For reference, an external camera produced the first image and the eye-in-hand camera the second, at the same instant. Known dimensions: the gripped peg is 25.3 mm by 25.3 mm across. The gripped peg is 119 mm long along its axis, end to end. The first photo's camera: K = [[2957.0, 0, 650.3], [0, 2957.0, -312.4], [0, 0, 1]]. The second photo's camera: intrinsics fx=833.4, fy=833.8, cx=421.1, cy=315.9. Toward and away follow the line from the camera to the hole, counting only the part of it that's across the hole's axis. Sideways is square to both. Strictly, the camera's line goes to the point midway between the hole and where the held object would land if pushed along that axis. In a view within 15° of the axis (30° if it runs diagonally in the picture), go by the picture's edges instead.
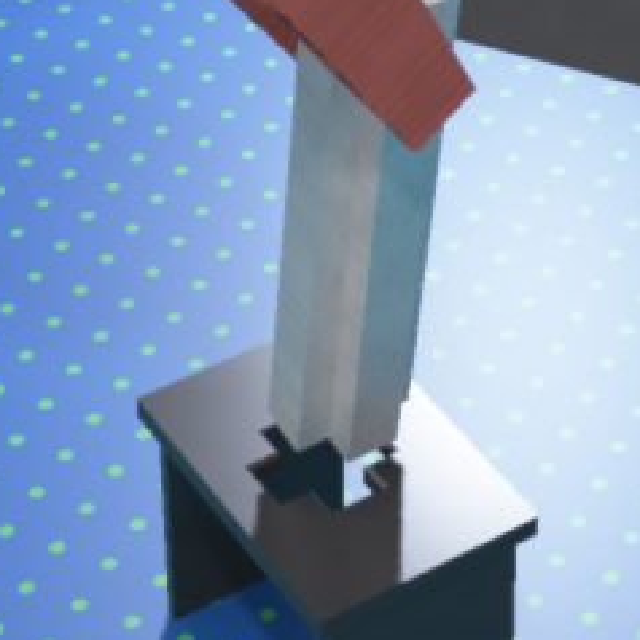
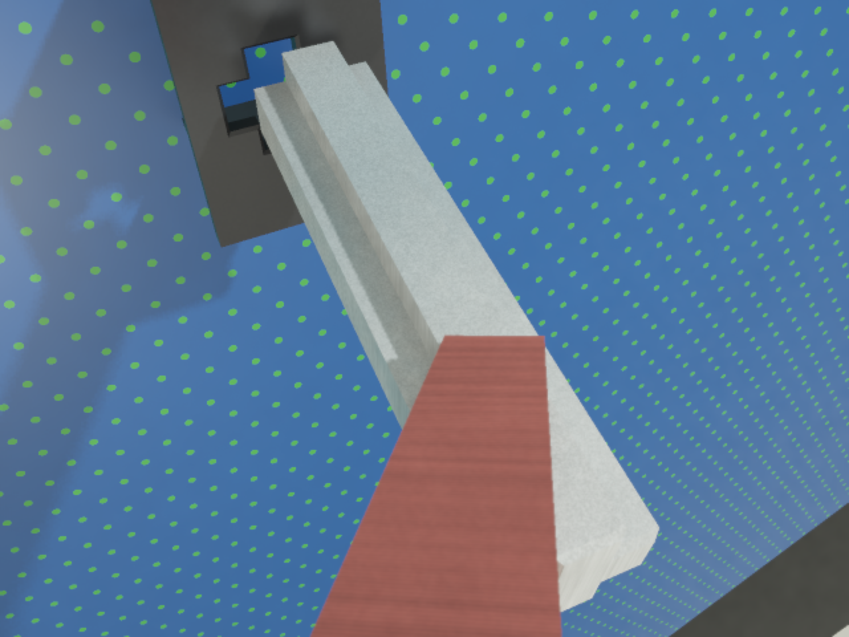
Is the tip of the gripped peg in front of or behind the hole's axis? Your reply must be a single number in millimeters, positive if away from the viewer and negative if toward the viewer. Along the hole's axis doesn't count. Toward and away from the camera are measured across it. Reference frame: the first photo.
5.5
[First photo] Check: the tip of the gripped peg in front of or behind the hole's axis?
Behind
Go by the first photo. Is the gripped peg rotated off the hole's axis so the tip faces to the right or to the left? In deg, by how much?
Left, 4 deg
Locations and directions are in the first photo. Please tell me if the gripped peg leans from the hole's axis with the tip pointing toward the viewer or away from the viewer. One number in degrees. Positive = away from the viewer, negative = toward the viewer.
8
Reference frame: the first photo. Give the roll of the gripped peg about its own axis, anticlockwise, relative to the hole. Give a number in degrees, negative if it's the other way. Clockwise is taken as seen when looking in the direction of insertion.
0
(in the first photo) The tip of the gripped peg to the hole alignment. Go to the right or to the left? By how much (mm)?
Left, 3.2 mm
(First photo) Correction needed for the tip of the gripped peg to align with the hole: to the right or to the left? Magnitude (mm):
Left, 3.2 mm
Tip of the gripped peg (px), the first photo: (338, 410)
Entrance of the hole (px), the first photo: (322, 458)
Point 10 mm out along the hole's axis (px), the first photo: (321, 419)
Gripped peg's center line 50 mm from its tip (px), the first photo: (357, 233)
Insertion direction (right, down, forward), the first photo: [-0.04, 0.88, 0.48]
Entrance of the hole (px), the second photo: (280, 97)
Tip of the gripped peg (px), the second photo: (311, 93)
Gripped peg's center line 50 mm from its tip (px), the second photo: (396, 249)
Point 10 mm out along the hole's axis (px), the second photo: (293, 117)
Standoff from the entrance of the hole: 7.2 mm
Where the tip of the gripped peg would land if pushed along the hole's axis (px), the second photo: (301, 79)
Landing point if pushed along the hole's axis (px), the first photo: (338, 437)
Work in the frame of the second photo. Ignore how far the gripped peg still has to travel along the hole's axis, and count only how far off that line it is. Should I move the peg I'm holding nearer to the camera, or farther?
I should move it farther.
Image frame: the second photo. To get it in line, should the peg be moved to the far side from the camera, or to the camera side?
To the far side from the camera, 0.8 mm.
